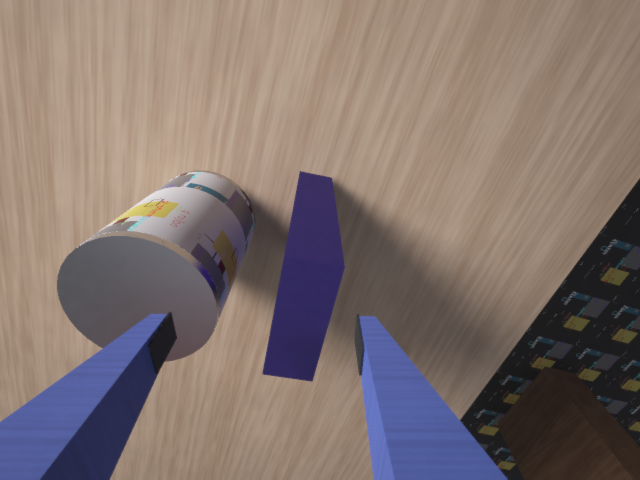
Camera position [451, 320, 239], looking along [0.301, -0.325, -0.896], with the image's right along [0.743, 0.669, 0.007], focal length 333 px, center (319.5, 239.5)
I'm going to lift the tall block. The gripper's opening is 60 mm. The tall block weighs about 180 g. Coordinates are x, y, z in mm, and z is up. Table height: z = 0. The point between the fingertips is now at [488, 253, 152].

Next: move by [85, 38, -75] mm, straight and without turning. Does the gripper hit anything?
Yes.

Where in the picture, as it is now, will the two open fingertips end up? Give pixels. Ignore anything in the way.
[389, 275] and [493, 277]

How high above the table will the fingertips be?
78 mm

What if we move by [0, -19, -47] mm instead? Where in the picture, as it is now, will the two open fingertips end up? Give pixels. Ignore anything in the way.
[191, 282] and [317, 283]

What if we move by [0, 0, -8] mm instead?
[183, 309] and [352, 311]

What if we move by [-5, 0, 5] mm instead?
[154, 328] and [346, 330]

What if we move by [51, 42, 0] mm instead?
[372, 330] and [549, 332]
